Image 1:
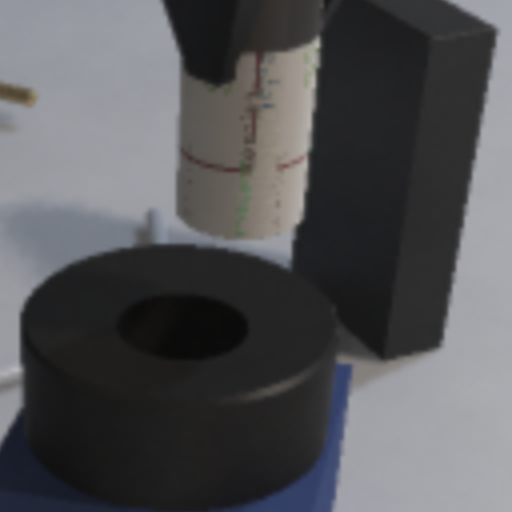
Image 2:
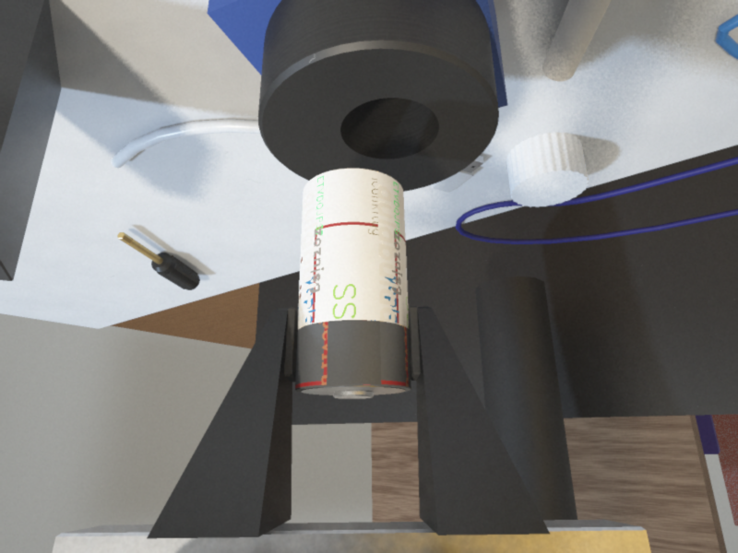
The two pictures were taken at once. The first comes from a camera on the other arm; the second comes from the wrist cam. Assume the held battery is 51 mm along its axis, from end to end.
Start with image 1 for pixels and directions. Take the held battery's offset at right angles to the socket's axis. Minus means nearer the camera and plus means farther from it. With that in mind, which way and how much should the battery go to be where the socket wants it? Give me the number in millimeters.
-5.4 mm
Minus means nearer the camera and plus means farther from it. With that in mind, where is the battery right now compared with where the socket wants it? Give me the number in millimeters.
+5.4 mm
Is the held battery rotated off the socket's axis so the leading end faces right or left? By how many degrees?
0°
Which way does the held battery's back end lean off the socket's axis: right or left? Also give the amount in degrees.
0°
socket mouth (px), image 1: [182, 326]
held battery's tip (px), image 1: [238, 212]
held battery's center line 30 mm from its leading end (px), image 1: [248, 63]
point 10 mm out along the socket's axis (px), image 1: [184, 283]
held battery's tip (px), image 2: [353, 194]
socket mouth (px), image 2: [389, 131]
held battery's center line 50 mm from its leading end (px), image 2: [353, 391]
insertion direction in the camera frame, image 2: [-0.01, -0.95, 0.32]
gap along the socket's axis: 23.4 mm
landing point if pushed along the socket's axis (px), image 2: [353, 118]
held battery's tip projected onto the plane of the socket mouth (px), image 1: [231, 315]
